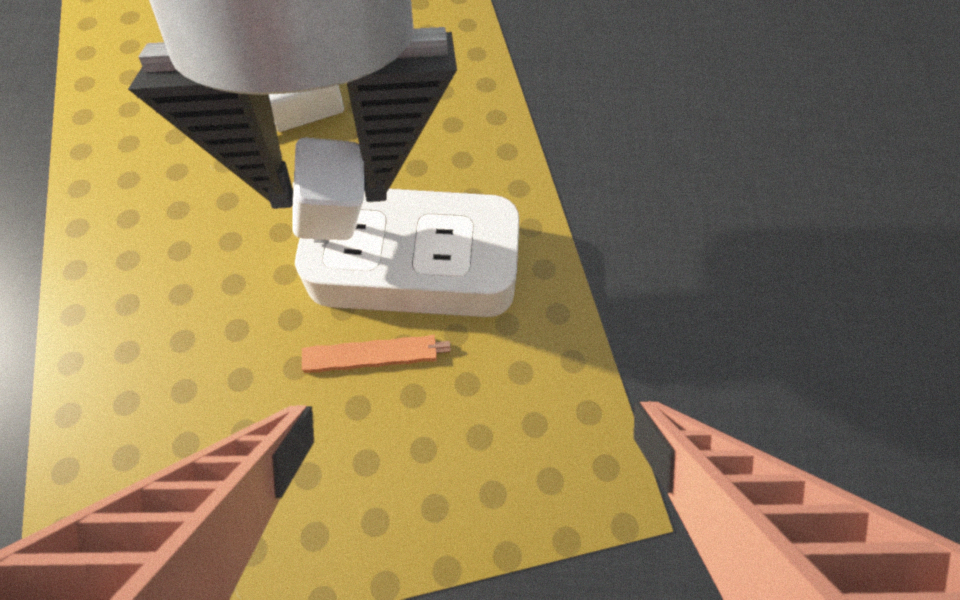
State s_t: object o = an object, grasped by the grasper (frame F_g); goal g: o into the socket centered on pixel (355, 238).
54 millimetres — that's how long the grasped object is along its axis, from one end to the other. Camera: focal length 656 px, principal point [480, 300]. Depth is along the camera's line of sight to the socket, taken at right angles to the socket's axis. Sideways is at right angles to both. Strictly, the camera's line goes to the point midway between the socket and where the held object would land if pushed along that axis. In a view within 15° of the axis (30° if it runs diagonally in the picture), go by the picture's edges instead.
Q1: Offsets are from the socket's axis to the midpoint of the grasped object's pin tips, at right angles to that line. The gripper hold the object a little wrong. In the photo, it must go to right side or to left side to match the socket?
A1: Right side

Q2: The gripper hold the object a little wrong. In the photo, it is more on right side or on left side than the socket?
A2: Left side

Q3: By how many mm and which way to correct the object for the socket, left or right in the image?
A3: 11.9 mm right

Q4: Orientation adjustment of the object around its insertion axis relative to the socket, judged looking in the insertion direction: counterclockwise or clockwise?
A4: clockwise

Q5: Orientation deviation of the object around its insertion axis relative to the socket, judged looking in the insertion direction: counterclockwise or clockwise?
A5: counterclockwise

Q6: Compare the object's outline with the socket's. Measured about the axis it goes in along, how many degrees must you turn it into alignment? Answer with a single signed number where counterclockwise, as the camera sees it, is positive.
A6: -9 degrees

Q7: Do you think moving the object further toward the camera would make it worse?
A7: No

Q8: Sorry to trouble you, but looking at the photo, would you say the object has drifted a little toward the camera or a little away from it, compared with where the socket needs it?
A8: away

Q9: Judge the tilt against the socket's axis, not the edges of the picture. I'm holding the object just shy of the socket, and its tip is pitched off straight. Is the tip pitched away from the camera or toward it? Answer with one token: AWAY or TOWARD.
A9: AWAY

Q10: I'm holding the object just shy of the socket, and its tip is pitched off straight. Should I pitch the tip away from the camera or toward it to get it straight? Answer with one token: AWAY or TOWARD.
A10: TOWARD

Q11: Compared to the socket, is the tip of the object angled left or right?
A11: Left.

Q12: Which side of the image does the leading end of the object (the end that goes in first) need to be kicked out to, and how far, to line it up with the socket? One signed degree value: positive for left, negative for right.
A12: -11°

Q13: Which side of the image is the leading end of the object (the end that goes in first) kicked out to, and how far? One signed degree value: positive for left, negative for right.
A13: 11°
